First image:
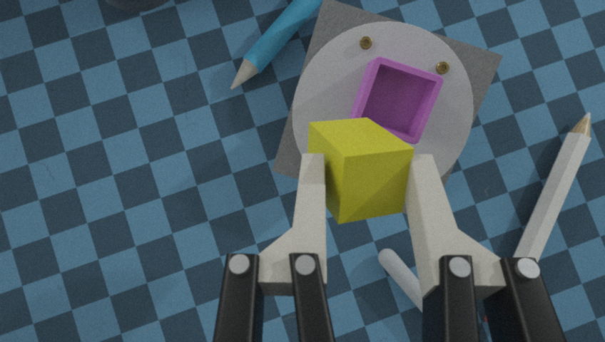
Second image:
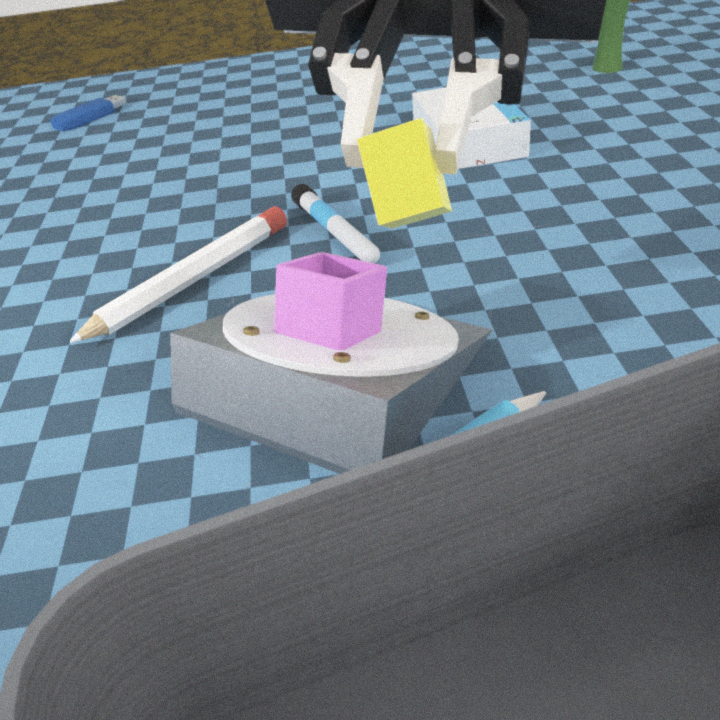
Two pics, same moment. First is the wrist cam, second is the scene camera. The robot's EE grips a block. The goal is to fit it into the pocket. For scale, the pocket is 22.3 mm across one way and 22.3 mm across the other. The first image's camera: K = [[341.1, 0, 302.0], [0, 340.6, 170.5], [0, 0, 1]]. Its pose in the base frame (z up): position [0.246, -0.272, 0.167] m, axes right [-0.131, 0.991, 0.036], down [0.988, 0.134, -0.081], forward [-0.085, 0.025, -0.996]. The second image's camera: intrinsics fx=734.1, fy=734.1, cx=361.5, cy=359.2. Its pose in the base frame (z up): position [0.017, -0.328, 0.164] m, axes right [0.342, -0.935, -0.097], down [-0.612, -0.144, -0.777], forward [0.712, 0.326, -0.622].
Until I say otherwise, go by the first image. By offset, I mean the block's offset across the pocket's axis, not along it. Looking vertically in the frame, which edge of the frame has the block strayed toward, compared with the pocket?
The bottom edge
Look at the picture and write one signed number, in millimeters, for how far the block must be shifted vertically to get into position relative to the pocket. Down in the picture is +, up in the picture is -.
-16 mm
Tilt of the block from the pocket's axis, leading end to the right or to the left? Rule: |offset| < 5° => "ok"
Left
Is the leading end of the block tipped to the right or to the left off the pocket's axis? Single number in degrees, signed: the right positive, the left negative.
-22
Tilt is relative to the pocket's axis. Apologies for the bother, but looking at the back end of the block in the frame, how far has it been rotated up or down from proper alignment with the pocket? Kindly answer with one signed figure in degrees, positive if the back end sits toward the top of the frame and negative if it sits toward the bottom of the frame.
-13°
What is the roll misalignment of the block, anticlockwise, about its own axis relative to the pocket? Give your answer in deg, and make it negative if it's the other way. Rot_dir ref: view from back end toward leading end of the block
17
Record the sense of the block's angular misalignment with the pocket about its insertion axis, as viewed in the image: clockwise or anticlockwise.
anticlockwise
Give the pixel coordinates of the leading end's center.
[336, 148]
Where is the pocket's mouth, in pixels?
[397, 101]
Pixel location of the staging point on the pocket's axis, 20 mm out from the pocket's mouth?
[409, 104]
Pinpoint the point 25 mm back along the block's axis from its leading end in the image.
[370, 181]
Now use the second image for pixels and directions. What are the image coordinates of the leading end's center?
[416, 218]
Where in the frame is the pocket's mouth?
[333, 265]
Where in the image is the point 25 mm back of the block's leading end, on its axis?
[398, 144]
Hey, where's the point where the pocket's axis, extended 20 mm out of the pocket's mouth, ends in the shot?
[337, 204]
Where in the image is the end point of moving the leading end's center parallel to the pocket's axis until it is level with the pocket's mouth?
[411, 264]
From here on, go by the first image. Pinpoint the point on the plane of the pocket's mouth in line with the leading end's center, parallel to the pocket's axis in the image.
[335, 141]
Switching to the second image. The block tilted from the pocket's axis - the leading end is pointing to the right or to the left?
Right
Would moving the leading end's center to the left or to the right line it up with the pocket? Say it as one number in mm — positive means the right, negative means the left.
-26
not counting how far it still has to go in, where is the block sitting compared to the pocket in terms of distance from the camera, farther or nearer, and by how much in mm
farther, 11 mm
